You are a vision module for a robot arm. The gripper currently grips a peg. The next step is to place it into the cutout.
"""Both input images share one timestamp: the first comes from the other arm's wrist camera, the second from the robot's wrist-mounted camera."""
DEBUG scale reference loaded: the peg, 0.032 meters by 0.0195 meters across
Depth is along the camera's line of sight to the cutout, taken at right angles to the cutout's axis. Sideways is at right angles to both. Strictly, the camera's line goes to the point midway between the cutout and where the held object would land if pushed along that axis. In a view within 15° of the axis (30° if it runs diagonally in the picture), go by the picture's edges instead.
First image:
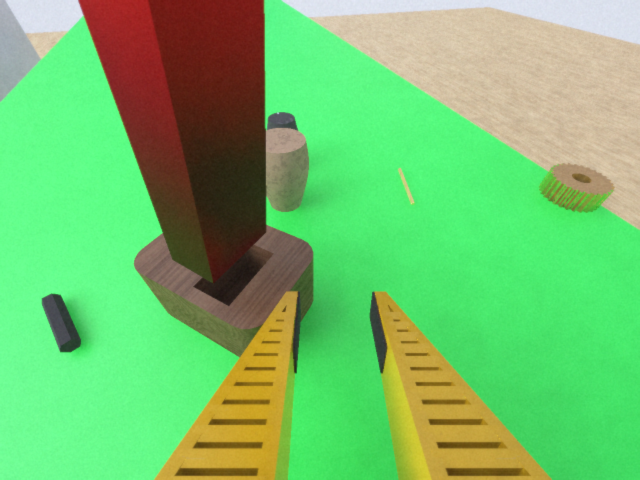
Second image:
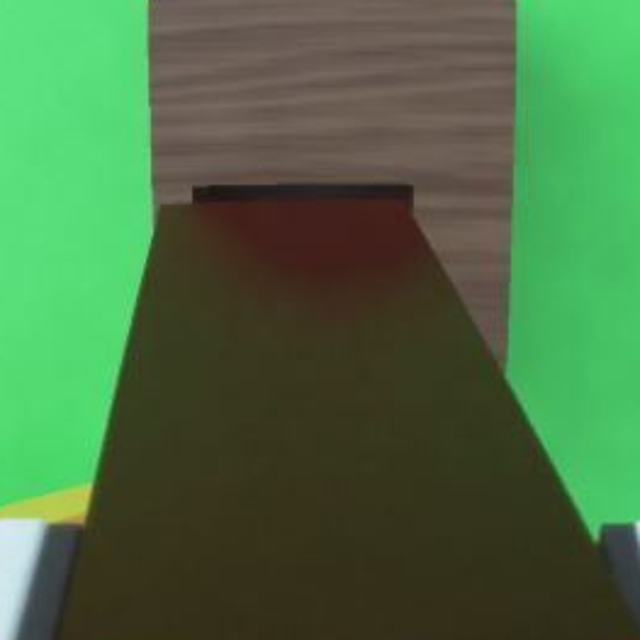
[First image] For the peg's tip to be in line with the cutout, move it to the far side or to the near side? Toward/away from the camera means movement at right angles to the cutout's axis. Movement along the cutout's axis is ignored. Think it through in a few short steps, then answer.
Tip at (223, 247), cutout at (235, 269)
Gap along the axis ≈ 17.2 mm
Pushed straight in, it lands at (232, 272)
Its miss has a component of 2.3 px to the near side
Scale that way ≈ 1.72 px/mm
Offset = 2.3 / 1.72 = 1.3 mm
Answer: far side
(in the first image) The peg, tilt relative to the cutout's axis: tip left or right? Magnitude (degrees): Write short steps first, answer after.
Tip at (223, 247)
50 mm back along its center line: (203, 126)
If it were straight, that would be at (181, 127)
The difference has a component of 20.8 px right
At about 3.77 px/mm, that's 20.8 / 3.77 = 5.5 mm
Its rear end leans asin(5.5 / 50) = 6° that way, so its tip points left
Answer: left, 6°
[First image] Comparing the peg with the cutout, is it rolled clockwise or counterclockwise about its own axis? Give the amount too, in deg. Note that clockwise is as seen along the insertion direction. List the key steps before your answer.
Across its tip, its midline runs from (195, 271) to (246, 226)
Matched to the cutout, that would run from (195, 271) to (246, 226)
So it's rolled about 0°
Answer: 0°
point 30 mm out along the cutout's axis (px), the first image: (219, 220)
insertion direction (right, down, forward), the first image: [-0.01, 0.68, 0.73]
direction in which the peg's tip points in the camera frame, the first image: [-0.12, 0.70, 0.71]
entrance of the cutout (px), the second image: (303, 249)
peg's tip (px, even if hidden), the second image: (282, 268)
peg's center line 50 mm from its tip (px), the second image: (299, 392)
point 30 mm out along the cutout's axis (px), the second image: (296, 285)
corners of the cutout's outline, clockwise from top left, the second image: (192, 185), (414, 184), (412, 315), (195, 316)
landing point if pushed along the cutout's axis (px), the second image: (287, 249)
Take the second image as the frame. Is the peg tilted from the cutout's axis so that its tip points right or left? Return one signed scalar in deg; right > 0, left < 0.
-4
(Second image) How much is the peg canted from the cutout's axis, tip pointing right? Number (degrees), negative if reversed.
-4
